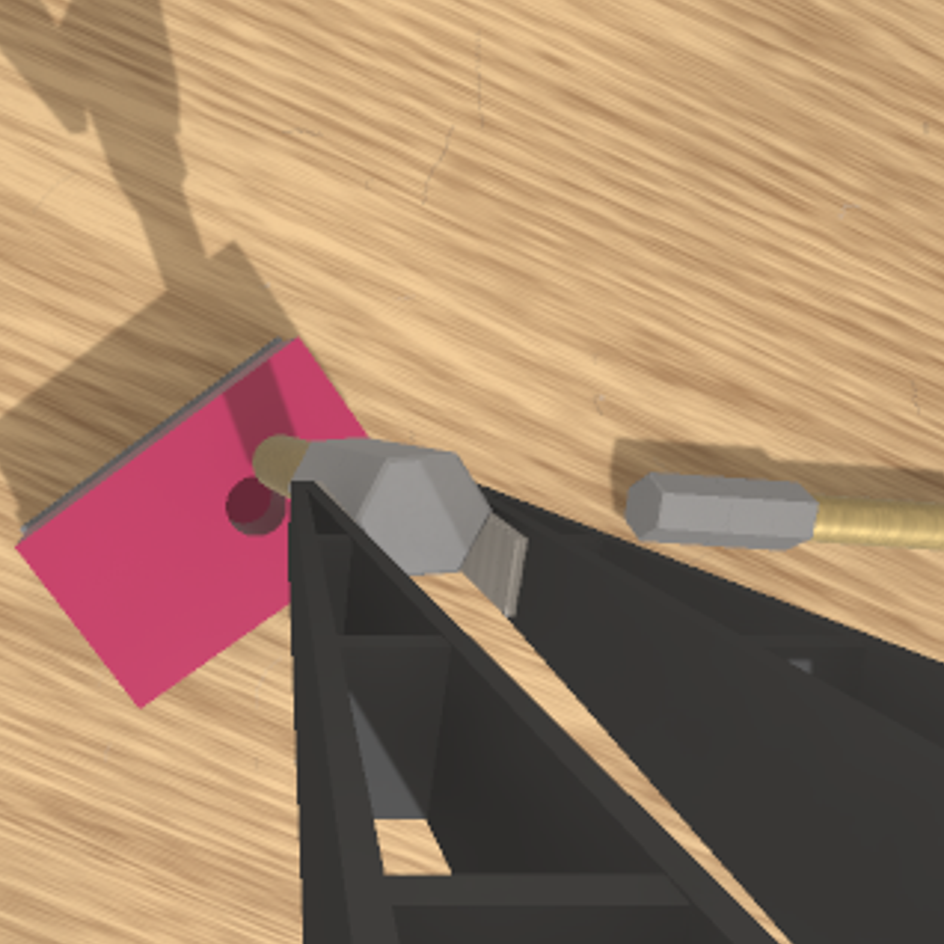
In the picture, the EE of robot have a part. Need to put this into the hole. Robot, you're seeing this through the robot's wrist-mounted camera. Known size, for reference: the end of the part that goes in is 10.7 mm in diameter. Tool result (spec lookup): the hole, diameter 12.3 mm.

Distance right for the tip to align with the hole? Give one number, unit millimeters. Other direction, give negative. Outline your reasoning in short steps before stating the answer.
Tip at [278, 461], hole at [256, 506]
Gap along the axis ≈ 1.7 mm
Pushed straight in, it lands at [276, 461]
Its miss has a component of 19.2 px right
Scale that way ≈ 4.99 px/mm
Offset = 19.2 / 4.99 = 3.8 mm
Answer: -3.8
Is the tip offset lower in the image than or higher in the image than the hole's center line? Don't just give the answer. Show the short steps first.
Tip at [278, 461], hole at [256, 506]
Gap along the axis ≈ 1.7 mm
Pushed straight in, it lands at [276, 461]
Its miss has a component of 45.1 px up in the image
Scale that way ≈ 4.97 px/mm
Offset = 45.1 / 4.97 = 9.1 mm
Answer: Higher
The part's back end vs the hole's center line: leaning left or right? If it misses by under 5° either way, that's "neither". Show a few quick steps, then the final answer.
Tip at [278, 461]
50 mm back along its center line: [354, 490]
If it were straight, that would be at [342, 487]
The difference has a component of 12.6 px right
At about 7.13 px/mm, that's 12.6 / 7.13 = 1.8 mm
Its back end leans asin(1.8 / 50) = 2° that way, so its tip points left
Answer: neither
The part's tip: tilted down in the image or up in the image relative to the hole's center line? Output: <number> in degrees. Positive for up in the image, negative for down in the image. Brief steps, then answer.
Tip at [278, 461]
50 mm back along its center line: [354, 490]
If it were straight, that would be at [342, 487]
The difference has a component of 2.5 px down in the image
At about 7.09 px/mm, that's 2.5 / 7.09 = 0.4 mm
Its back end leans asin(0.4 / 50) = 0° that way
Answer: 0
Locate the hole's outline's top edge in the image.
[257, 475]
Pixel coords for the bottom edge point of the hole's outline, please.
[255, 536]
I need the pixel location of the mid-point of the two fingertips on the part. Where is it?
[378, 513]
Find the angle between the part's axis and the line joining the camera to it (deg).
13
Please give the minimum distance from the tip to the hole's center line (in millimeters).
9.9
